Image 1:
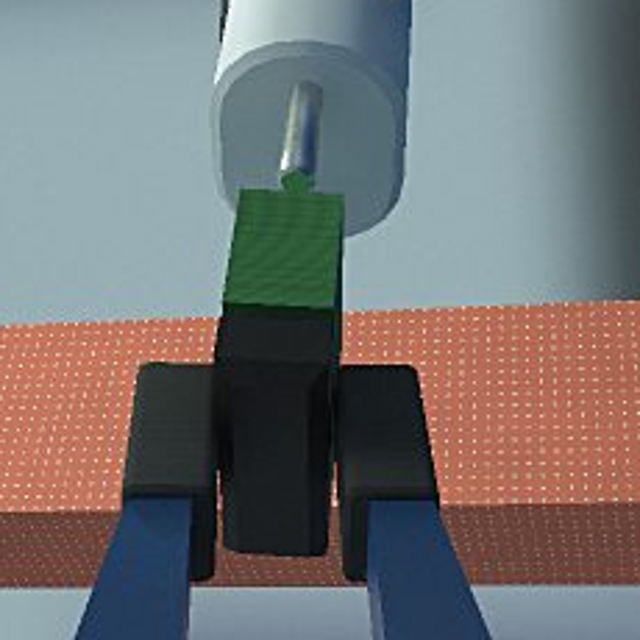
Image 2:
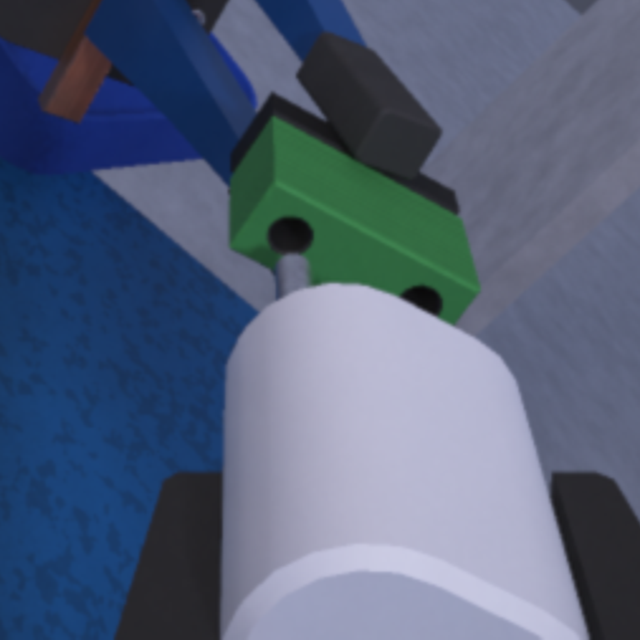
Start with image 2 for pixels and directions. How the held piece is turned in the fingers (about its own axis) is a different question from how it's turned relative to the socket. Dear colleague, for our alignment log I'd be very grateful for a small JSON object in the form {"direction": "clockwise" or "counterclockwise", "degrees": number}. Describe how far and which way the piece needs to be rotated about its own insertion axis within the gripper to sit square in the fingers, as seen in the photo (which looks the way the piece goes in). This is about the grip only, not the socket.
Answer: {"direction": "counterclockwise", "degrees": 31}

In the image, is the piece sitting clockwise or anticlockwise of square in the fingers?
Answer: clockwise

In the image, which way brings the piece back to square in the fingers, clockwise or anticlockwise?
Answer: anticlockwise
